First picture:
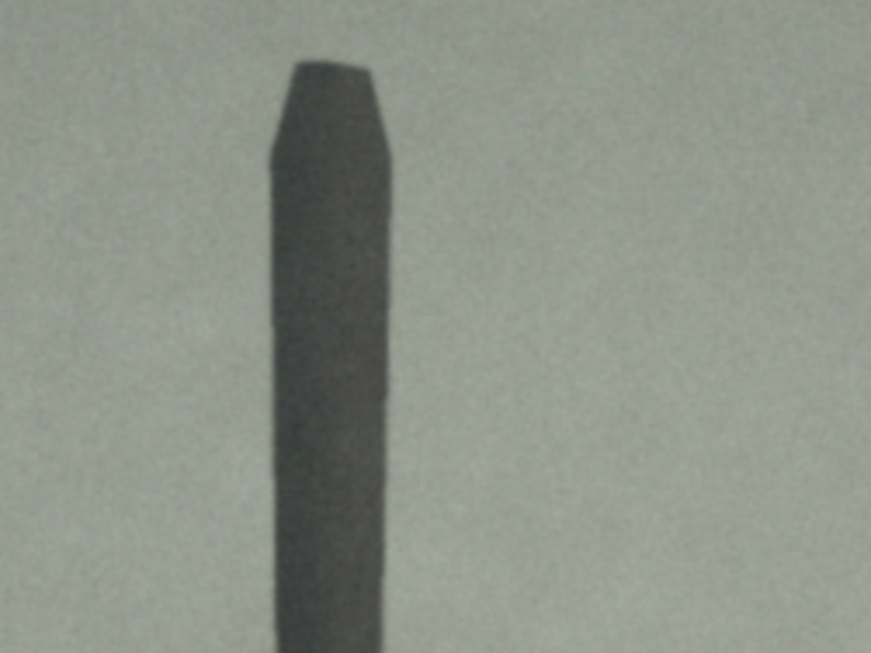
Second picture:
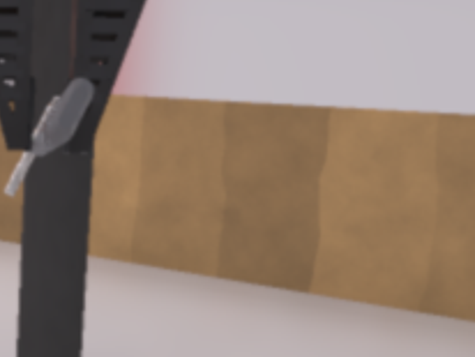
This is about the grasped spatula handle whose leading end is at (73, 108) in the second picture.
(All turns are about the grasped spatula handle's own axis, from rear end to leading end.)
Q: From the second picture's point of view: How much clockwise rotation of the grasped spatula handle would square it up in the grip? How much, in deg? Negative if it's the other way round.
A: -25

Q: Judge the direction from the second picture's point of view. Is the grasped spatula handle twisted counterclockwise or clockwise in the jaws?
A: clockwise

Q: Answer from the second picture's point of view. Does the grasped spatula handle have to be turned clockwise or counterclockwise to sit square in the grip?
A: counterclockwise

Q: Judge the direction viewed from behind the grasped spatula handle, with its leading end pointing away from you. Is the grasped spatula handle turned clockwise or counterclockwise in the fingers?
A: counterclockwise
